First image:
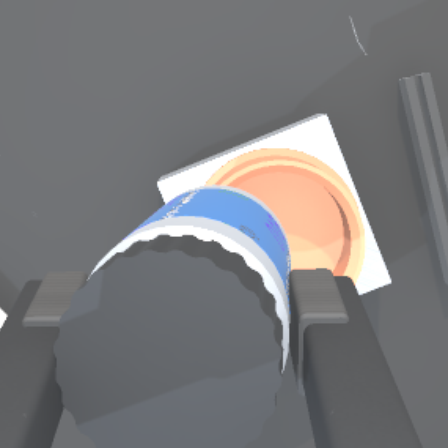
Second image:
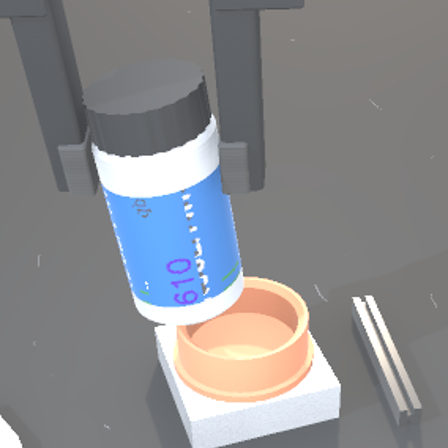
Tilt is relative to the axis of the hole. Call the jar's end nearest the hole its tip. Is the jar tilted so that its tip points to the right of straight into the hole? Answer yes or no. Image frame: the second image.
yes
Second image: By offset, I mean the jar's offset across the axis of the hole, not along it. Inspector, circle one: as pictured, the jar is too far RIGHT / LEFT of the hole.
Left
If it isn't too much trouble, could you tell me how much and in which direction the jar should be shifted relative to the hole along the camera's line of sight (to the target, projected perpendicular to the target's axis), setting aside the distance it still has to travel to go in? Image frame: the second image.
1.4 mm toward the camera
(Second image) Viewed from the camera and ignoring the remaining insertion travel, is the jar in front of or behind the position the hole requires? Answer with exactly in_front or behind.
behind
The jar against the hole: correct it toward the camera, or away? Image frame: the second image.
toward the camera
